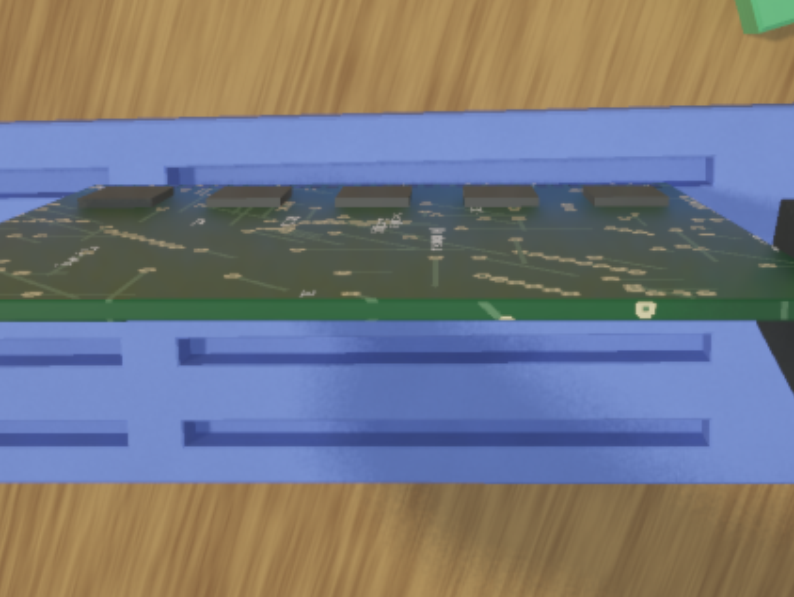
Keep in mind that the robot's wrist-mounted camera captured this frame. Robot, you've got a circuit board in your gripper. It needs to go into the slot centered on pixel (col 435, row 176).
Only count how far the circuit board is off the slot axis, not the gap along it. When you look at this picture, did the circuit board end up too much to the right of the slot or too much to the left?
left

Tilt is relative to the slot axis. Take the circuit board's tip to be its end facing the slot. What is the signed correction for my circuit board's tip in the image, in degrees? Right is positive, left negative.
3°

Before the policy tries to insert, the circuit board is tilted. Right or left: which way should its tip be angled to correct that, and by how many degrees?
Right, 3 degrees
